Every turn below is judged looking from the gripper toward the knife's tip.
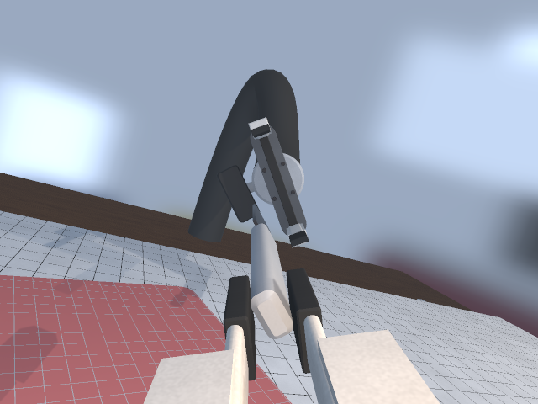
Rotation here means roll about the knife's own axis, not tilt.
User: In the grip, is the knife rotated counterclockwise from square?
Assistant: Yes

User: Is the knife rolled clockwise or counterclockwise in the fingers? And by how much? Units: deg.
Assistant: 22° counterclockwise
